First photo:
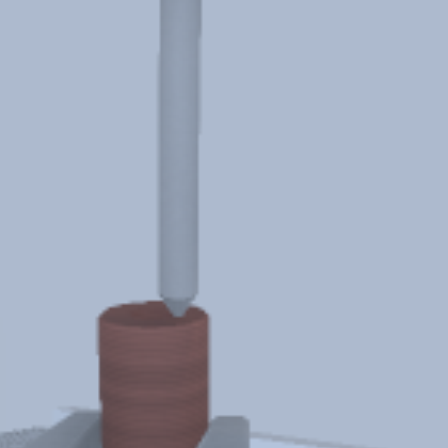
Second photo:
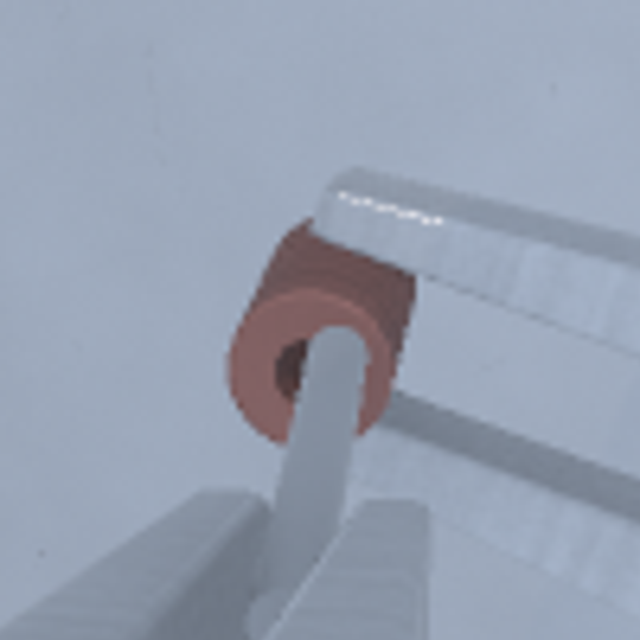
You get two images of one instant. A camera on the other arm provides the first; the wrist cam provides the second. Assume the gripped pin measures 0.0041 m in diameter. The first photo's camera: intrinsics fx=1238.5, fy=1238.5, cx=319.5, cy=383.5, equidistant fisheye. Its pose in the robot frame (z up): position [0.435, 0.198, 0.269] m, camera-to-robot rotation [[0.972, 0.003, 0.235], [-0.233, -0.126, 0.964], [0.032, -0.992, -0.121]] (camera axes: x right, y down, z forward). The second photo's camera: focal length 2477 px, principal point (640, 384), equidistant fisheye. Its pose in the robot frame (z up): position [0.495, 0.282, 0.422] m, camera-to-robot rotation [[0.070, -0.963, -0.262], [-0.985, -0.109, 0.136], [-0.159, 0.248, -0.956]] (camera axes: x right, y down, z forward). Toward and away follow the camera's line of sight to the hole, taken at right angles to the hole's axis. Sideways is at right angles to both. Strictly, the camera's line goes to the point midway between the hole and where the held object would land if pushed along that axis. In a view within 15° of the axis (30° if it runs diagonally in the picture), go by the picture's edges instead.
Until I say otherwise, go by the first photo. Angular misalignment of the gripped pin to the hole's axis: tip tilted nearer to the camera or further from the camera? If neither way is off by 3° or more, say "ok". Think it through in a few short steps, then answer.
If it were straight, the gripped pin would be seen about 75° from end-on
It's seen about 73° from end-on
Its rear end leans 75 - 73 = 2° nearer to the camera, so its tip points further from the camera
Answer: ok
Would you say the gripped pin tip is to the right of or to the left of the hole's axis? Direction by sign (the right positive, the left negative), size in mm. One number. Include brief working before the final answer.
Tip at (177, 316), hole at (153, 313)
Gap along the axis ≈ 0.2 mm
Pushed straight in, it lands at (178, 317)
Its miss has a component of 24.7 px to the right
Scale that way ≈ 9.48 px/mm
Offset = 24.7 / 9.48 = 2.6 mm
Answer: 2.6
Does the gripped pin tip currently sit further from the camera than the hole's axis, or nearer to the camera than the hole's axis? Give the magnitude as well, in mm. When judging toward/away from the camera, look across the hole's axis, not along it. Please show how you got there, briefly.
The first photo: tip at (177, 316), hole at (153, 313)
The second photo: tip at (340, 344), hole at (309, 373)
Let g be the gap along the axis, d the offset away from the first photo's camera, and s the offset to the right in the first photo
s ≈ 2.6 mm
In the first photo it looks -0.3 mm out along the axis: 0.97 g + 0.25 d = -0.3
In the second photo it looks 1.3 mm across the axis (right is positive): -0.98 d - 0.2 s = 1.3
Solving: g = 0.2 mm, d = -1.9 mm
Answer: 1.9 mm nearer
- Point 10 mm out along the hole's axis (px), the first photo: (152, 220)
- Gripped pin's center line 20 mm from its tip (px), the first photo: (178, 125)
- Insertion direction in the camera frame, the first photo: [-0.02, 0.95, 0.30]
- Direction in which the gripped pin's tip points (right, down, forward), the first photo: [-0.03, 0.94, 0.34]
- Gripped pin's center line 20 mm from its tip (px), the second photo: (321, 439)
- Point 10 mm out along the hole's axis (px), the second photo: (292, 420)
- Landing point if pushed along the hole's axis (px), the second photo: (340, 343)
